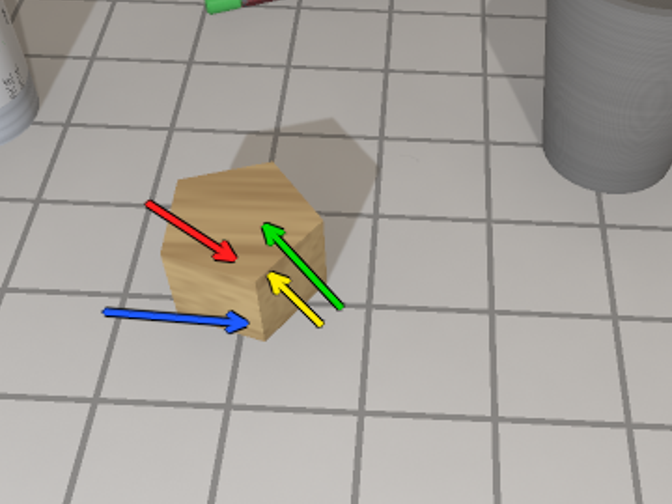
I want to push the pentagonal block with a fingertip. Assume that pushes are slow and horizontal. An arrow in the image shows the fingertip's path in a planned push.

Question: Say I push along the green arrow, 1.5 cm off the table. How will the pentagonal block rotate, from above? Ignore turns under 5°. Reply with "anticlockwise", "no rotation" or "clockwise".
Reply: anticlockwise
